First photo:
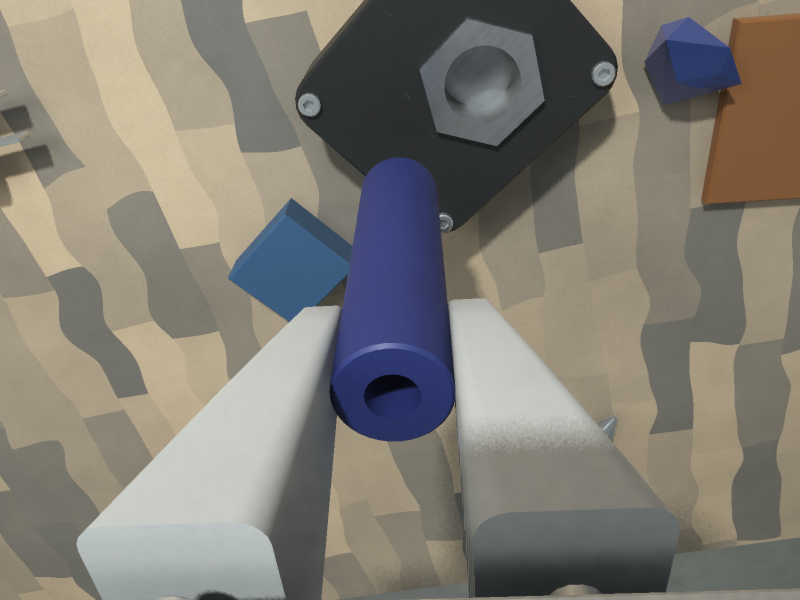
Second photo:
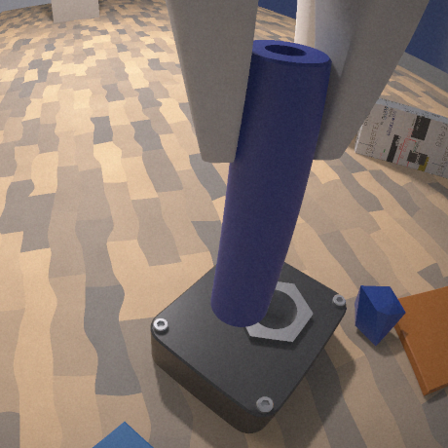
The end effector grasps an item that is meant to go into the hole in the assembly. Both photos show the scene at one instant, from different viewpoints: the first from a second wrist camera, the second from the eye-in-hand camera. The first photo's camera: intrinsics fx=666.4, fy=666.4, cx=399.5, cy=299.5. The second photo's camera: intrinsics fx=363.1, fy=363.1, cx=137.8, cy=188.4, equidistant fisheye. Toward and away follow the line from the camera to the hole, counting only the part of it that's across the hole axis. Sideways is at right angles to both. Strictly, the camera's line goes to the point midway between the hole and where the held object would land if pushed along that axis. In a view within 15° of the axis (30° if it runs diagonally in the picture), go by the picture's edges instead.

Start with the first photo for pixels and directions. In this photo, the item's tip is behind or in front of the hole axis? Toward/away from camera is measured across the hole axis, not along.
Behind
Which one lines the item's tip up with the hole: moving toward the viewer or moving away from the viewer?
Toward
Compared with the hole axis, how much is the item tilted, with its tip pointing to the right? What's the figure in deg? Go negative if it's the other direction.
0
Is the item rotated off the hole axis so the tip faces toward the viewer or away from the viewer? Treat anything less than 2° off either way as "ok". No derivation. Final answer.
ok
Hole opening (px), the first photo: (482, 85)
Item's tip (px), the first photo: (399, 193)
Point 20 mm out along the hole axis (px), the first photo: (490, 107)
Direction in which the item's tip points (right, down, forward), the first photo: [0.01, -0.52, 0.85]
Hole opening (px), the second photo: (274, 308)
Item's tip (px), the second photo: (239, 302)
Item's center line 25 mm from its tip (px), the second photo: (253, 245)
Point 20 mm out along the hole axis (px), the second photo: (285, 277)
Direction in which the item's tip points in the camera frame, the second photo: [0.05, 0.81, 0.59]
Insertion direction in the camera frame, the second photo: [0.05, 0.80, 0.59]
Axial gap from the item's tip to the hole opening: 30 mm
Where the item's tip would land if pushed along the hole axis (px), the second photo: (226, 349)
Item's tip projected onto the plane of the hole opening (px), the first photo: (401, 151)
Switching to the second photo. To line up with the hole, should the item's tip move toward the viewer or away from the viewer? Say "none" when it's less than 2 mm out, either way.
Away
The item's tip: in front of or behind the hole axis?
In front
